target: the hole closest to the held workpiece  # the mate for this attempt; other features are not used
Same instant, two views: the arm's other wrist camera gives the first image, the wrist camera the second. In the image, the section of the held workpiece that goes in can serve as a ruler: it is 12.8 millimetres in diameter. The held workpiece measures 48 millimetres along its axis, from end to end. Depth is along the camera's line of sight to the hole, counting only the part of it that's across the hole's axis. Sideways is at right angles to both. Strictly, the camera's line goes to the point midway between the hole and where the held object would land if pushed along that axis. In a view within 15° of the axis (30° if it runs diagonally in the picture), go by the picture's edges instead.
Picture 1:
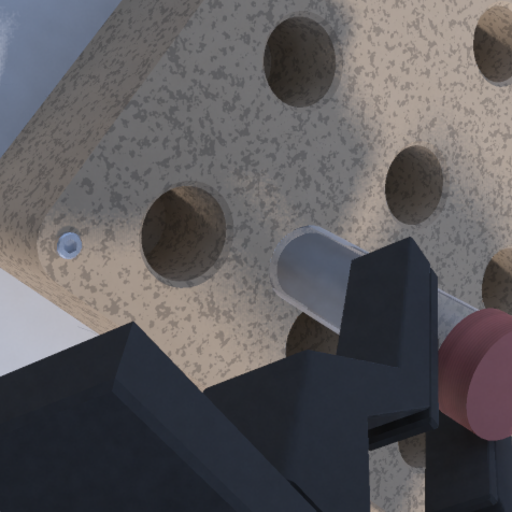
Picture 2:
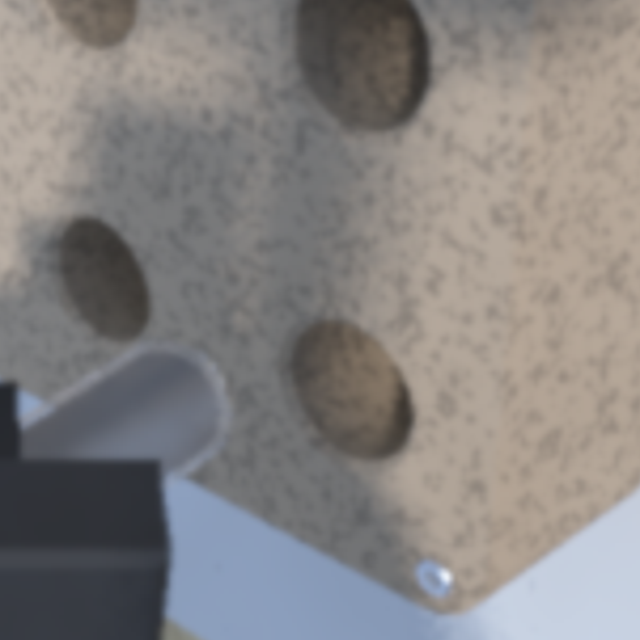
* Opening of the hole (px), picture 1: [188, 234]
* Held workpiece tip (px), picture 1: [300, 262]
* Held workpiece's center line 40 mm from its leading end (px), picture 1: [468, 359]
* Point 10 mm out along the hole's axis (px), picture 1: [221, 242]
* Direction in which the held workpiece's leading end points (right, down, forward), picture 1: [-0.64, -0.29, 0.71]
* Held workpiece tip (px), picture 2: [181, 396]
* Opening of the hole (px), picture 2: [343, 394]
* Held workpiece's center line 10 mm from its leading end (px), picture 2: [119, 437]
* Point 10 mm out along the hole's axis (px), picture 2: [278, 432]
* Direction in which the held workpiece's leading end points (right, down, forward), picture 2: [0.67, -0.37, 0.65]
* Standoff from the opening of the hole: 0.0203 m
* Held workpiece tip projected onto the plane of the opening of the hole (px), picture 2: [321, 320]
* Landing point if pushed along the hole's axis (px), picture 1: [228, 244]

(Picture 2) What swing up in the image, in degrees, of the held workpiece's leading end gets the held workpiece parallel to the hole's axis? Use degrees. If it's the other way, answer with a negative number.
-3.9

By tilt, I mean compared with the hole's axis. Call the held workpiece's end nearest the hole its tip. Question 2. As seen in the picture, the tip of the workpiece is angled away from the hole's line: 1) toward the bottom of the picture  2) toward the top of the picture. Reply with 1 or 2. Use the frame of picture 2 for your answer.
2

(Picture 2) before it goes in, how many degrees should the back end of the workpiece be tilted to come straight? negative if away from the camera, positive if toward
-9.6°

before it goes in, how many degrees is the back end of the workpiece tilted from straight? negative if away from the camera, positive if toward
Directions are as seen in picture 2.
+9.6°
